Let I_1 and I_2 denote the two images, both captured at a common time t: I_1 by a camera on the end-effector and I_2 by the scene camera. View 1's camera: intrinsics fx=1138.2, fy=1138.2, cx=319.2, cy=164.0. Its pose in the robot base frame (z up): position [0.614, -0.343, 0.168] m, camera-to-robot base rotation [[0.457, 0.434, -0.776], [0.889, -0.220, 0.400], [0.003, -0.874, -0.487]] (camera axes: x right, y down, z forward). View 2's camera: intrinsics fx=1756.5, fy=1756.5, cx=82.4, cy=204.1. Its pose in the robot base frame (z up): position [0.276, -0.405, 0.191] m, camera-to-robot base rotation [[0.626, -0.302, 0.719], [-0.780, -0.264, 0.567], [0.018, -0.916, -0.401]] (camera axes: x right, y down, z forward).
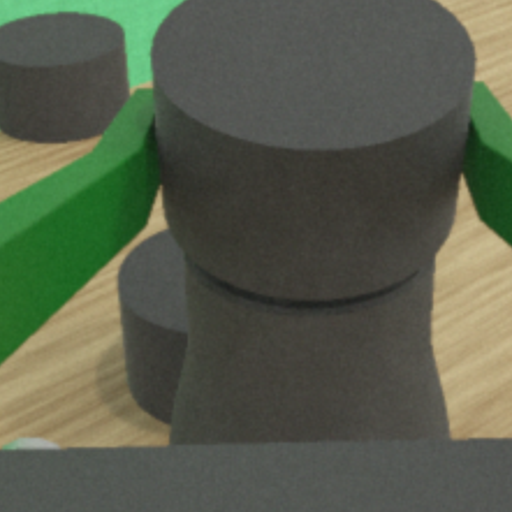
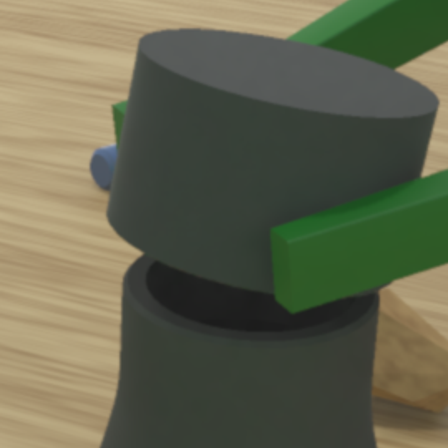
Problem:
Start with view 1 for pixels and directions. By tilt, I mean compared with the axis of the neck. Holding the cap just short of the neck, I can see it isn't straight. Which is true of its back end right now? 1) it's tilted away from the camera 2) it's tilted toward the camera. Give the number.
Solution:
2
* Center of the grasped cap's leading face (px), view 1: (309, 195)
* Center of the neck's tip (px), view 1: (309, 236)
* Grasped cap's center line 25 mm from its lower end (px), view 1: (313, 58)
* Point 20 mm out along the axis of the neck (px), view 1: (309, 121)
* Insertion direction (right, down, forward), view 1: [0.00, 0.87, 0.49]
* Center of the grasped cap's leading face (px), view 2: (251, 240)
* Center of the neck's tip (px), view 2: (250, 282)
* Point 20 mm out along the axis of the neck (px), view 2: (258, 161)
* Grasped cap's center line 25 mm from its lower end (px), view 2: (285, 81)
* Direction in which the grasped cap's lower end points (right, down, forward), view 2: [-0.17, 0.94, 0.31]
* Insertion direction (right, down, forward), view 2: [-0.02, 0.92, 0.40]
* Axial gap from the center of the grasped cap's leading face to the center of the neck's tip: 7.2 mm
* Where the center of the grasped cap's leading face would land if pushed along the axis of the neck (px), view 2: (248, 283)
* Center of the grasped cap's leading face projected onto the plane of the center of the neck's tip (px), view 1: (309, 235)

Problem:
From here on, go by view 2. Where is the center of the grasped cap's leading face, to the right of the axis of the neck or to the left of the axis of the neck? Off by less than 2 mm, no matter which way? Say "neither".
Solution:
neither
